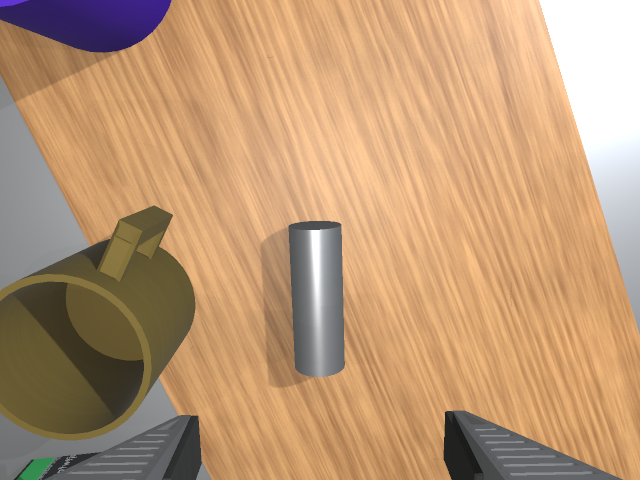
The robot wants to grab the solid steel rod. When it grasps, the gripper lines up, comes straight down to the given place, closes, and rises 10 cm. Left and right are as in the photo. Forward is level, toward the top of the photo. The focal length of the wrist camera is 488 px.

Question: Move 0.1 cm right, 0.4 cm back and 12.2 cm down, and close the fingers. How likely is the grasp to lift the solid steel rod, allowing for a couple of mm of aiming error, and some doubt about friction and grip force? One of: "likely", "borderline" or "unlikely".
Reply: unlikely

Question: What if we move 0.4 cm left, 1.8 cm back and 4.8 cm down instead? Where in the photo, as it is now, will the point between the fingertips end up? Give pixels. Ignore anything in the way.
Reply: (311, 408)

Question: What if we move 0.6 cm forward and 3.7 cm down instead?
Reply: (321, 369)

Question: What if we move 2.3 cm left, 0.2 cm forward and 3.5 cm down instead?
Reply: (265, 380)
